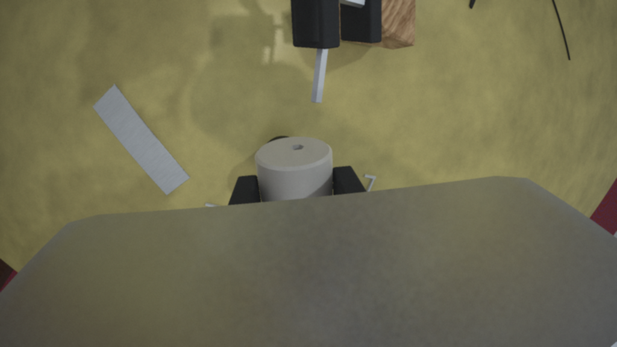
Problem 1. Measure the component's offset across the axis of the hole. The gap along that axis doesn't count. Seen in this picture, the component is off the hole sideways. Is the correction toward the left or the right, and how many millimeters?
Toward the left, 6.6 mm
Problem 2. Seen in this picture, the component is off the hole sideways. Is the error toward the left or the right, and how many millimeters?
Toward the right, 6.6 mm
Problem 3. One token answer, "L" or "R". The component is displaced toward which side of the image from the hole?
R
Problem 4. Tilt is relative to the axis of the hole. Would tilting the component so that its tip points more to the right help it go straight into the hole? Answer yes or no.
yes
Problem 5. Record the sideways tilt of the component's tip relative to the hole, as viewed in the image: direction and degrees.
Left, 9.3°
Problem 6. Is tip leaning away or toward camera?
toward
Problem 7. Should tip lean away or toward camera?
away
